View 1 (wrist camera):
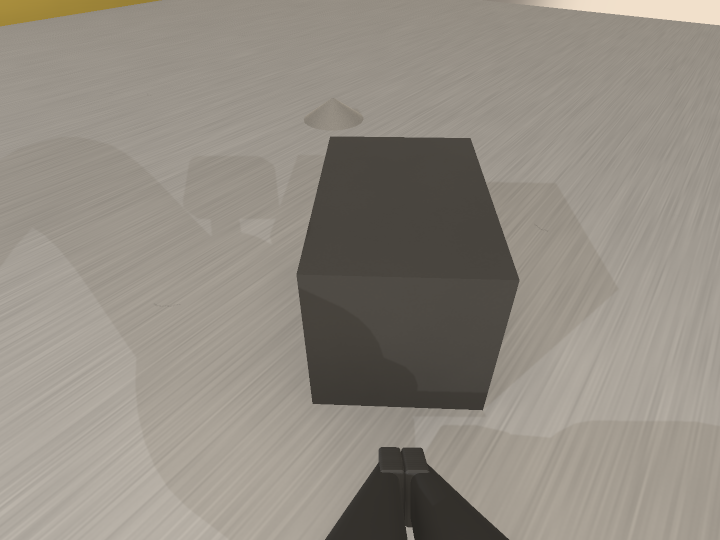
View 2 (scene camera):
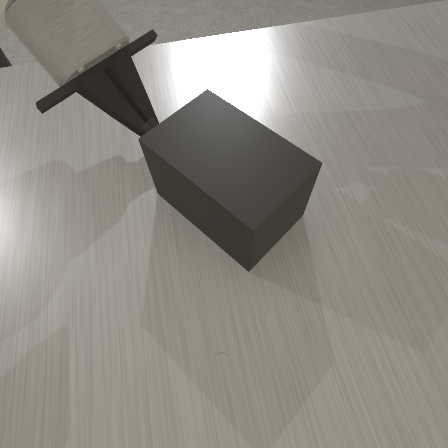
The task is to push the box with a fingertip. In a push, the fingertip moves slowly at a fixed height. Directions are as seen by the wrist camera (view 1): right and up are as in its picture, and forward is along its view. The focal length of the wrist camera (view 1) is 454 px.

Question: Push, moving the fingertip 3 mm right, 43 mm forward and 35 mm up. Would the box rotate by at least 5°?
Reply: No.

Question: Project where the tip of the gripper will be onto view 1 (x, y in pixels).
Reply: [398, 330]

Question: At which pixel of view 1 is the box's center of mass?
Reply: [398, 259]

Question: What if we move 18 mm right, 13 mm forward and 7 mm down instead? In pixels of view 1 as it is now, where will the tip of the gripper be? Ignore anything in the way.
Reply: [452, 475]

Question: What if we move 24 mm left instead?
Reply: [319, 472]

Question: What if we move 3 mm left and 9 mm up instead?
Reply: [390, 441]
